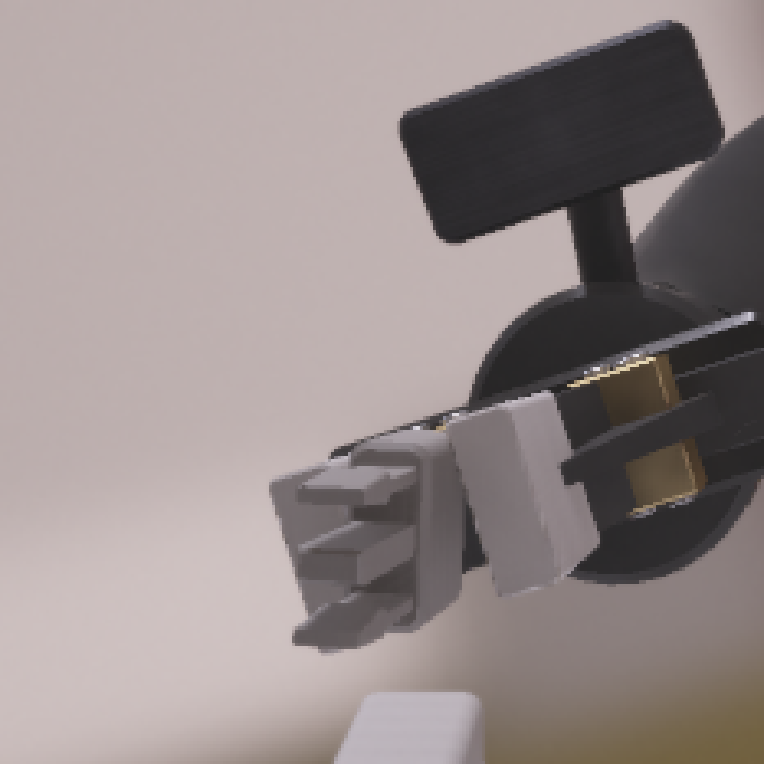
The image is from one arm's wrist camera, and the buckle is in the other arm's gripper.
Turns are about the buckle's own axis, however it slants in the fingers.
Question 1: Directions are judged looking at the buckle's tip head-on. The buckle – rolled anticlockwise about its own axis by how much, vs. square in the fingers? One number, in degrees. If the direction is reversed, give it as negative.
-20.1

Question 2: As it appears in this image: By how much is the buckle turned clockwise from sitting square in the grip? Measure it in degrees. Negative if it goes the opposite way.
+20.1

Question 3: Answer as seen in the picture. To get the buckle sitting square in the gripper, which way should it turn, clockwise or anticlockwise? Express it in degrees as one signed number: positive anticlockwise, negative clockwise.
+20.1

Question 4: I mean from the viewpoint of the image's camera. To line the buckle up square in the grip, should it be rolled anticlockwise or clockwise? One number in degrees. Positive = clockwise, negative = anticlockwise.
-20.1
